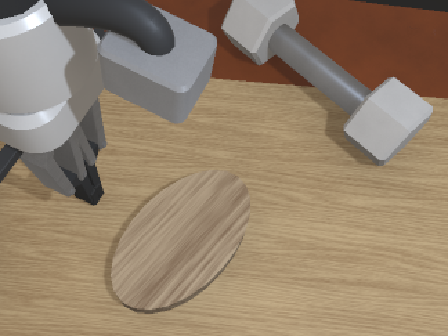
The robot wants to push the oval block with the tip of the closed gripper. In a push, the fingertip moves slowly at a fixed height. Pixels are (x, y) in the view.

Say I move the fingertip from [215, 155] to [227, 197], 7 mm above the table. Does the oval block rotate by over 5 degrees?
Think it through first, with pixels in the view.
In the view, it goes mostly down.
The center of mass is at [182, 239].
The push's line passes right of the center of mass.
Pushing down, right of the center of mass, turns it clockwise.
Answer: Yes
